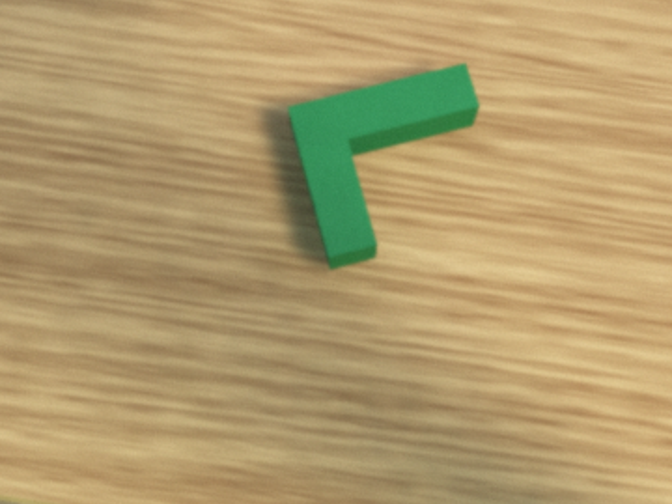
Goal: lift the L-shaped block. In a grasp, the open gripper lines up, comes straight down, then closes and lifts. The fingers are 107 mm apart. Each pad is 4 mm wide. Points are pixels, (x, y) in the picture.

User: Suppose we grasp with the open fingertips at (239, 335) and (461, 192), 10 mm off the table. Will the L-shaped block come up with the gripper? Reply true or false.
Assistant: false
